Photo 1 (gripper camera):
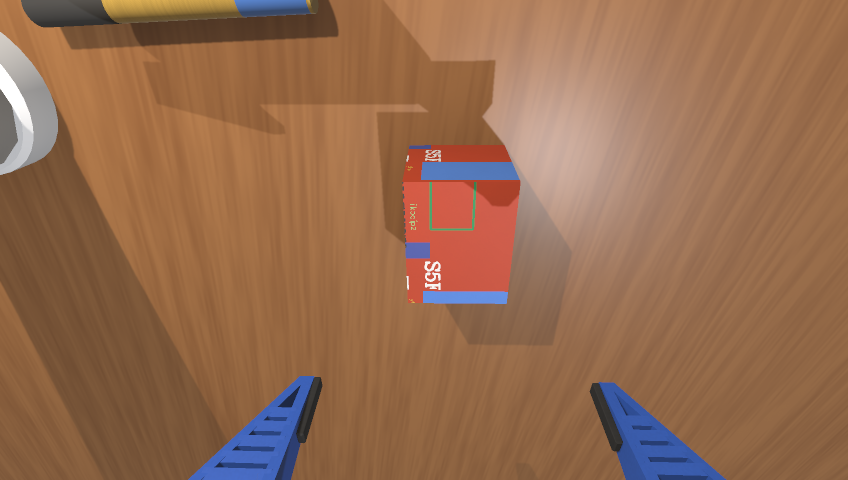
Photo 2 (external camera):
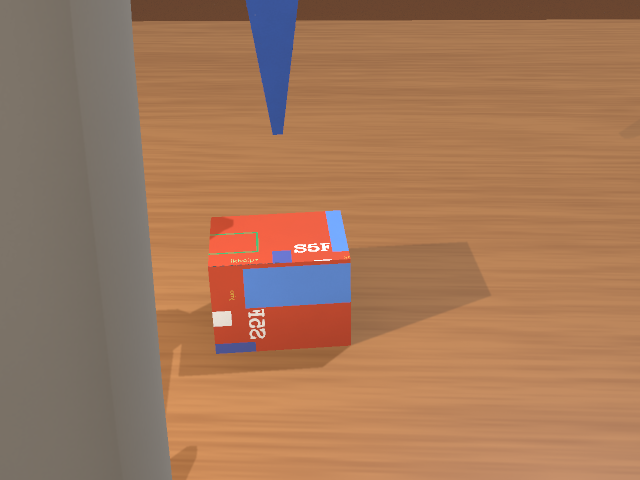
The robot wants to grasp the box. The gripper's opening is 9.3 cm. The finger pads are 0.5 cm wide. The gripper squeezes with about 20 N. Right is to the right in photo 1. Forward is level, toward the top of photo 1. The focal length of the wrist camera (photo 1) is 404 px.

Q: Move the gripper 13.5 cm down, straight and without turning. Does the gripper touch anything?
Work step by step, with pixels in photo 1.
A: Path of the gripper's tip: (454, 383) to (447, 208)
Height above the table: 14.0 cm to 0.5 cm
Nothing is in the way.
Answer: No.
